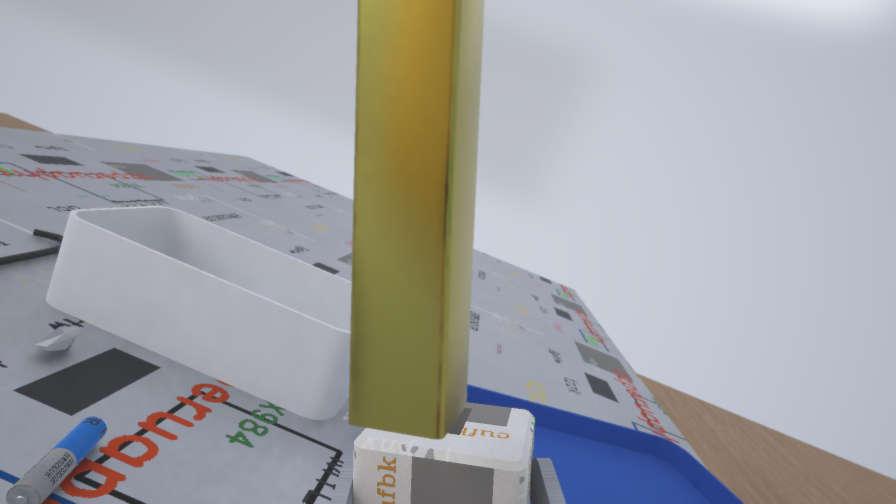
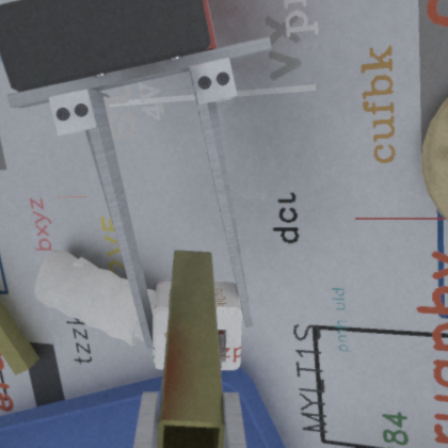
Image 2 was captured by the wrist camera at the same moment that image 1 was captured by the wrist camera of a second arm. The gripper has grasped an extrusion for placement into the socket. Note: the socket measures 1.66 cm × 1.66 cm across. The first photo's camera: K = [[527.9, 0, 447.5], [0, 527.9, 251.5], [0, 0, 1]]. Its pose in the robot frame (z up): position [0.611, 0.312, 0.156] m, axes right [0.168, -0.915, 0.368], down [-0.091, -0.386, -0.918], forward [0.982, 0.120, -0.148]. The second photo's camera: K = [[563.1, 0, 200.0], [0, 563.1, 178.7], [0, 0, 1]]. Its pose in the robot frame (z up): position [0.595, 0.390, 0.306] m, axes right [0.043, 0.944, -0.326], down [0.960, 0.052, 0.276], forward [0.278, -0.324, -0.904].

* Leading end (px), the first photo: (410, 412)
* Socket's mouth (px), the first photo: (434, 416)
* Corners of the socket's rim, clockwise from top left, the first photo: (412, 400), (472, 408), (459, 435), (392, 425)
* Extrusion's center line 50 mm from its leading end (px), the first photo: (421, 89)
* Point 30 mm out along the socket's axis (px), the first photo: (438, 299)
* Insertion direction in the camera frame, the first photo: [-0.04, 0.99, 0.10]
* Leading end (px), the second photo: (191, 268)
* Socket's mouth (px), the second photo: (207, 345)
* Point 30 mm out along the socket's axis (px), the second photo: (209, 388)
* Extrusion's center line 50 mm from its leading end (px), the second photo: (191, 339)
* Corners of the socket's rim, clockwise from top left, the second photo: (189, 329), (226, 329), (225, 362), (189, 361)
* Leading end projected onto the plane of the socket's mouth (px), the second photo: (192, 247)
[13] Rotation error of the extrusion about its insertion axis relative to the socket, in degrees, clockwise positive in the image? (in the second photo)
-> +3
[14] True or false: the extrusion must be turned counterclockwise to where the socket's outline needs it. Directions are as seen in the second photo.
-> True
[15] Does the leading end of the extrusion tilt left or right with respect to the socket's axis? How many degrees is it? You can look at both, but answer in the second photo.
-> 0°
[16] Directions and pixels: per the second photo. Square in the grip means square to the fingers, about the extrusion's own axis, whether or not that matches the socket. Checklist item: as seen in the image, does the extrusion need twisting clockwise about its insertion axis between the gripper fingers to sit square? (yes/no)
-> No
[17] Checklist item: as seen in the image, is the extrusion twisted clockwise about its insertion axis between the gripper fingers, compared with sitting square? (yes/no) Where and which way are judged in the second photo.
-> Yes
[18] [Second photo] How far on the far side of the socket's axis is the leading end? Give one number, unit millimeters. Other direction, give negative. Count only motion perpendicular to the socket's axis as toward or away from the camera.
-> -47.9
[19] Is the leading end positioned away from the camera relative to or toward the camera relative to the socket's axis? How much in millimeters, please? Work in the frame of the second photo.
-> Toward, 47.9 mm
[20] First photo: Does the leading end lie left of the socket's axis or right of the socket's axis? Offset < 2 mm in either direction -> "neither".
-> Left
